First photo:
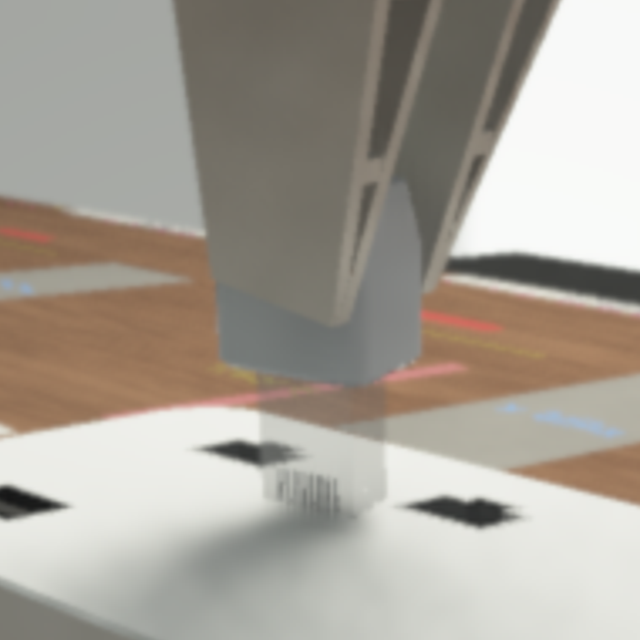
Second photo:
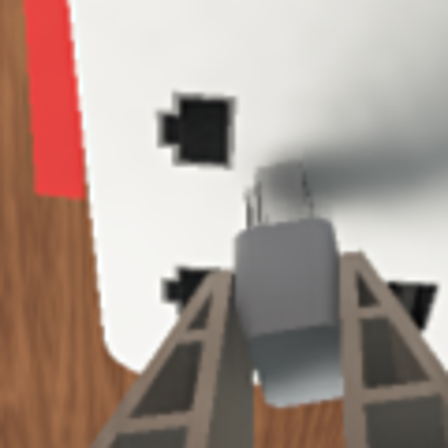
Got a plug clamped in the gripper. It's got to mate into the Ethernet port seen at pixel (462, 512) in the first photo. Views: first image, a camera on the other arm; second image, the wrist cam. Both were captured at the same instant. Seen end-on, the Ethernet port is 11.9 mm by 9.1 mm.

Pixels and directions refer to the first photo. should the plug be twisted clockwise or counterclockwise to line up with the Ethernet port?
clockwise
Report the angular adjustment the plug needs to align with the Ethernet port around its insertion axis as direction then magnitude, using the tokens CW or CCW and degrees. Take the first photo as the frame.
CW 15
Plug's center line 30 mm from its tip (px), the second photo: x=299, y=350
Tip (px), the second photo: x=284, y=192
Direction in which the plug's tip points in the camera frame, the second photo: [-0.07, -0.77, 0.64]
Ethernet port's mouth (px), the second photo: x=203, y=131
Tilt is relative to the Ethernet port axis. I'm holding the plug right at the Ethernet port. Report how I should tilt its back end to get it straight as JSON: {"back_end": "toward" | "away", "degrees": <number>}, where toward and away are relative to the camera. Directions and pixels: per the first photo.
{"back_end": "away", "degrees": 6}
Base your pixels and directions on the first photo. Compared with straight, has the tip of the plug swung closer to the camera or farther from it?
farther
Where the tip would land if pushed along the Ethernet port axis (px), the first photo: x=324, y=515
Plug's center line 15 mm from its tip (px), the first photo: x=320, y=361
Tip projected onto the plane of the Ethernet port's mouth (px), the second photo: x=285, y=184
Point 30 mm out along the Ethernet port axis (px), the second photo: x=185, y=297
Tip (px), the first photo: x=324, y=499
